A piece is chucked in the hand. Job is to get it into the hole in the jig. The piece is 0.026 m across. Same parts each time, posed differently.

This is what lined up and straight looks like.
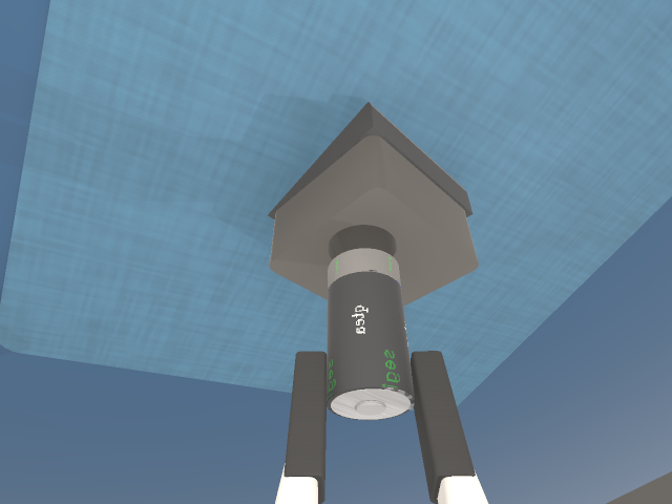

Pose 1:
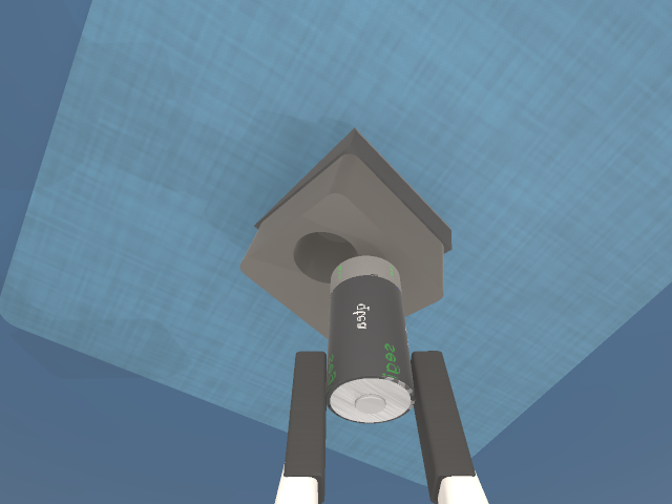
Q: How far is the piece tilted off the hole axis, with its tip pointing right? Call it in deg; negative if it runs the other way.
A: -9

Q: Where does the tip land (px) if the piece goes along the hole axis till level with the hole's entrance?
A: (367, 268)

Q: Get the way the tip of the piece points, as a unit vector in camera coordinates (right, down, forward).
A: [0.02, -0.65, 0.76]

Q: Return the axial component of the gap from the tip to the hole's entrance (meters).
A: 0.0073

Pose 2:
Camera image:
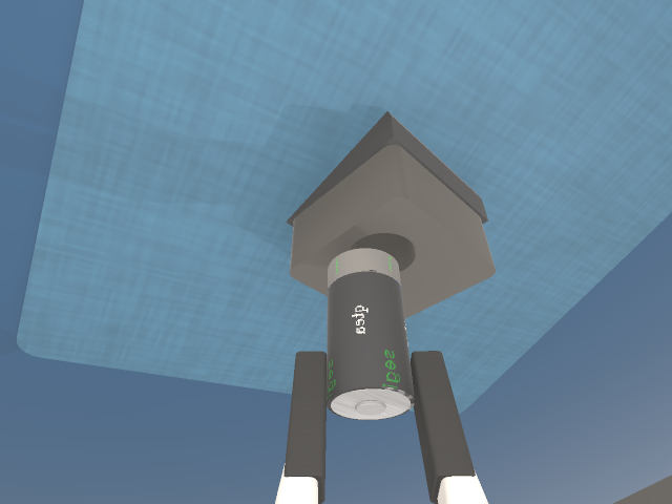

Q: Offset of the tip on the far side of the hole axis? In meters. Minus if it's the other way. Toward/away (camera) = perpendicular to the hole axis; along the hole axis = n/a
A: -0.0048

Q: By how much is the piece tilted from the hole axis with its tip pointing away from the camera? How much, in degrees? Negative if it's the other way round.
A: 0

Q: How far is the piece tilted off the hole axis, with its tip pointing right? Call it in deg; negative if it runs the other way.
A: 0

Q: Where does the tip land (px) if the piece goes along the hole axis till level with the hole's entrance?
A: (362, 249)

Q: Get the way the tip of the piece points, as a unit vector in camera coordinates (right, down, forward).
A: [0.00, -0.77, 0.64]

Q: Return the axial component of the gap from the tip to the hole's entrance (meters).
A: 0.0100
